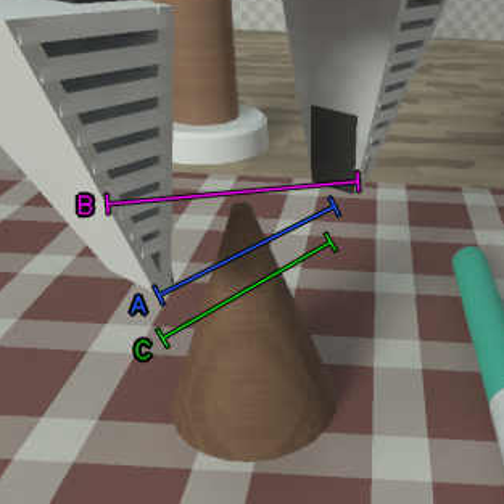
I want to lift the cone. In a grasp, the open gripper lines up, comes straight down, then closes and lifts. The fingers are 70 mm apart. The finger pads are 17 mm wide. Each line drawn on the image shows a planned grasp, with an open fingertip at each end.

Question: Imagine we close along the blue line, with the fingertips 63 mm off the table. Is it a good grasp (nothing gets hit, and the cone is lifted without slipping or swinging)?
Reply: Yes.
